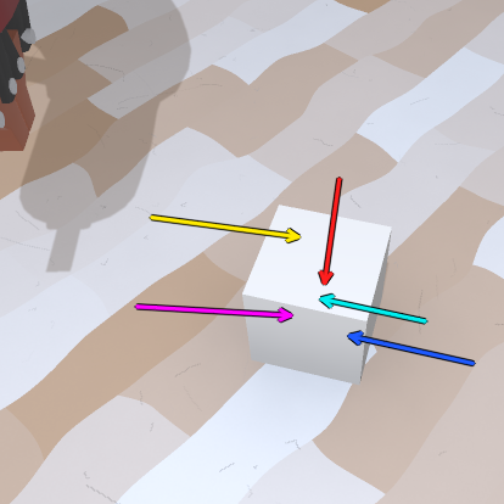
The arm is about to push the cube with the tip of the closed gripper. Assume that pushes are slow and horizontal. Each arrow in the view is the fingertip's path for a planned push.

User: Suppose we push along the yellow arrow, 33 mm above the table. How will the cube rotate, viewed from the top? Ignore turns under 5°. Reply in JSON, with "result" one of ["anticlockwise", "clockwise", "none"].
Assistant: {"result": "clockwise"}

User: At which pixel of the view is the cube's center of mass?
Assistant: (319, 295)

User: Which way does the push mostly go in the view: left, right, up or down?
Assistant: right

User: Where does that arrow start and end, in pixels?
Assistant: From (152, 217) to (297, 236)
